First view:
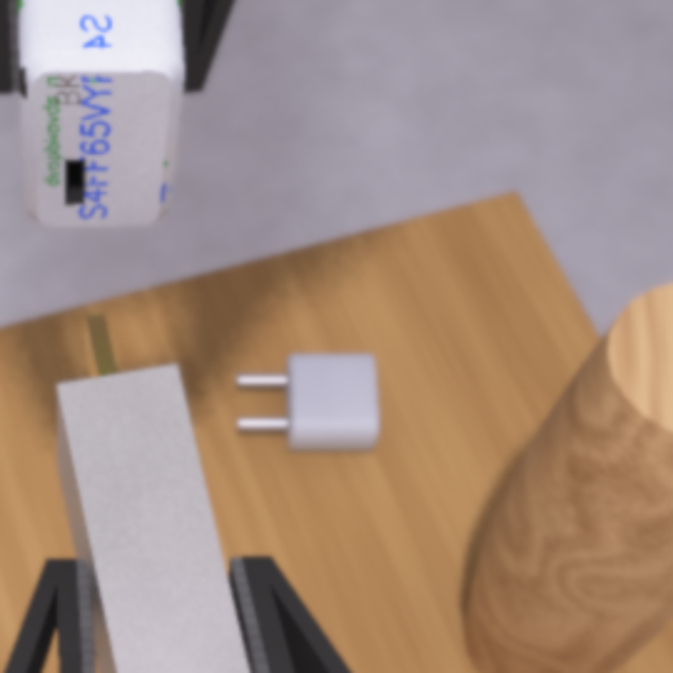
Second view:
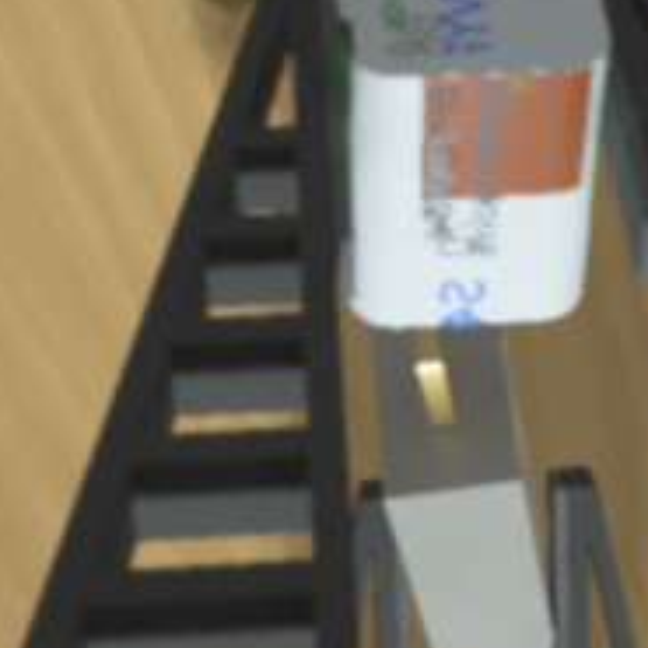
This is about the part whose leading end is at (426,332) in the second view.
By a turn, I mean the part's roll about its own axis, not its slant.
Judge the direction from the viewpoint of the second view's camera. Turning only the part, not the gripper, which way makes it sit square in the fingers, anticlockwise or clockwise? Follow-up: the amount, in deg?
0.3° anticlockwise
